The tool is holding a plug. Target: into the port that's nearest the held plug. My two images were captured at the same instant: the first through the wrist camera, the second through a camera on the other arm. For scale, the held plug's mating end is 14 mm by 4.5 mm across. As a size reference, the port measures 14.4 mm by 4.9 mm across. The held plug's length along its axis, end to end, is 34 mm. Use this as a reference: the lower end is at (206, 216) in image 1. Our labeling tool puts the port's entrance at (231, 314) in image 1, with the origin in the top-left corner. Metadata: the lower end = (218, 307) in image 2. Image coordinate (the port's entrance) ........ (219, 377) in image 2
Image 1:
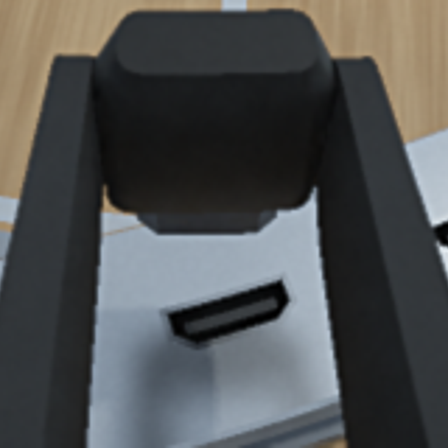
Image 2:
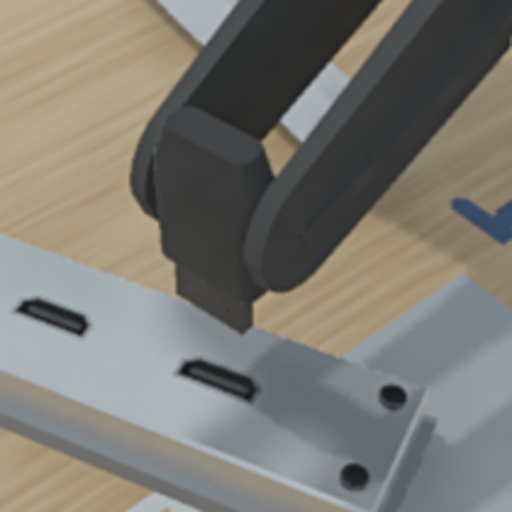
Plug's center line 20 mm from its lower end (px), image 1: (211, 128)
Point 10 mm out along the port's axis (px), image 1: (230, 289)
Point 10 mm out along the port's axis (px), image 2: (221, 341)
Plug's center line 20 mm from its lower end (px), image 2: (215, 214)
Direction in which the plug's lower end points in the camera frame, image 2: [0.06, 0.61, 0.79]
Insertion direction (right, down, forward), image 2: [0.01, 0.60, 0.80]
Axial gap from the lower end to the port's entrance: 23.5 mm
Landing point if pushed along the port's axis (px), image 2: (213, 397)
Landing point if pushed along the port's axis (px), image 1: (211, 285)
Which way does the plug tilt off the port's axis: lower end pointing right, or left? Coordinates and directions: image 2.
Right
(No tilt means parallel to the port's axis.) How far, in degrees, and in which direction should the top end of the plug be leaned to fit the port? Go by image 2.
3° to the right
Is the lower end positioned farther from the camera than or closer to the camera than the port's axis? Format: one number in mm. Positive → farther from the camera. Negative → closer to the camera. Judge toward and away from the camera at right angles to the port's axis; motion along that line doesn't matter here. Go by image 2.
-4.4
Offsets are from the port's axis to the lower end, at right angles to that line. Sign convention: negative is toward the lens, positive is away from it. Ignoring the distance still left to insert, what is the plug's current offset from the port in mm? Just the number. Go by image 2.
-4.4
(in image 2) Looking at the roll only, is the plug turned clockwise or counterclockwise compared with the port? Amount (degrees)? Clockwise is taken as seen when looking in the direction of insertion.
16° clockwise
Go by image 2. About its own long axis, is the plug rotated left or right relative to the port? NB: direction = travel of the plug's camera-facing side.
Left
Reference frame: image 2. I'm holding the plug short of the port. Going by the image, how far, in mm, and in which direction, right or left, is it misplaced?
0.8 mm, left
